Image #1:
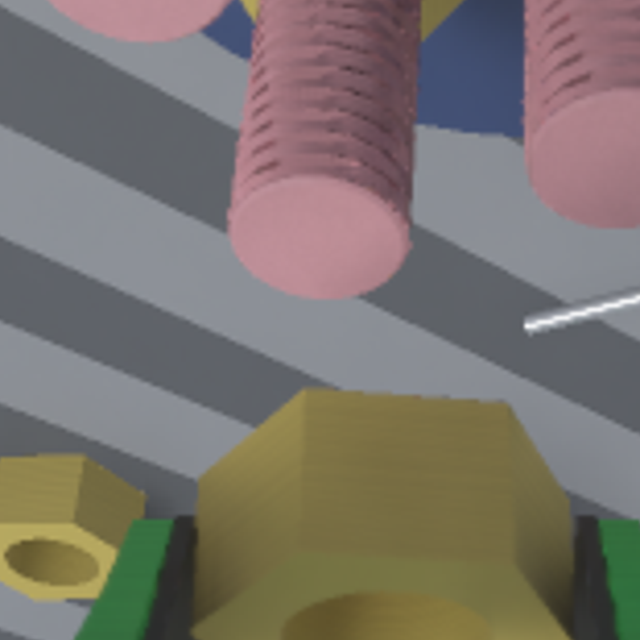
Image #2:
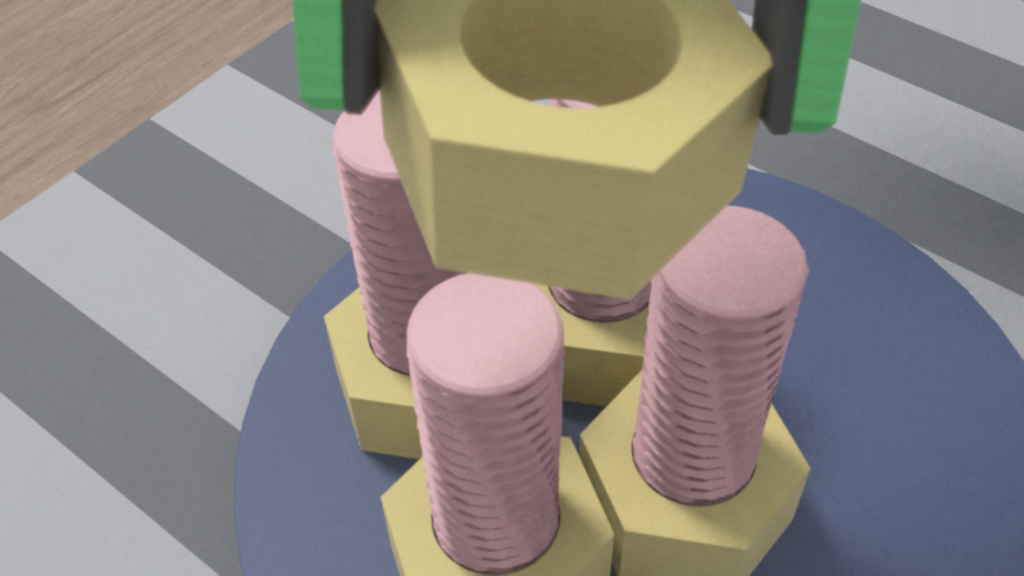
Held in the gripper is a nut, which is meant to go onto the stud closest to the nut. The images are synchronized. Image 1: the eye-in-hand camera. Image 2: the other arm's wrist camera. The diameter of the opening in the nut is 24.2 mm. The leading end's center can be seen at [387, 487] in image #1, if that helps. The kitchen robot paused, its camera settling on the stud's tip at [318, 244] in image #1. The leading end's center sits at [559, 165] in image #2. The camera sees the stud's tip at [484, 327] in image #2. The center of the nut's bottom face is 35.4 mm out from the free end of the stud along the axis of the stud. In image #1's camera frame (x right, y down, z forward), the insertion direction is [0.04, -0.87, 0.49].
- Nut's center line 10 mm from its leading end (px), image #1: [386, 560]
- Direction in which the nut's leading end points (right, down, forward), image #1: [-0.01, -0.88, 0.48]
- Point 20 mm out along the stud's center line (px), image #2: [478, 236]
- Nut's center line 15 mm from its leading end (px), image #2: [567, 71]
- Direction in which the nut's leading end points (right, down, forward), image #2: [-0.03, 0.63, 0.78]
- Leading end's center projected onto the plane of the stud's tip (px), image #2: [556, 340]
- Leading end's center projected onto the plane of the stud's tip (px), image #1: [400, 257]
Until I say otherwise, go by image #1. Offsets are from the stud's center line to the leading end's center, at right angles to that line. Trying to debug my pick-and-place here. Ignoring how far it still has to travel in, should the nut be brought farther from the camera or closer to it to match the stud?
Closer
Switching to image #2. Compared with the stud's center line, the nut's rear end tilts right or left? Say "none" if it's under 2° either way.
Right
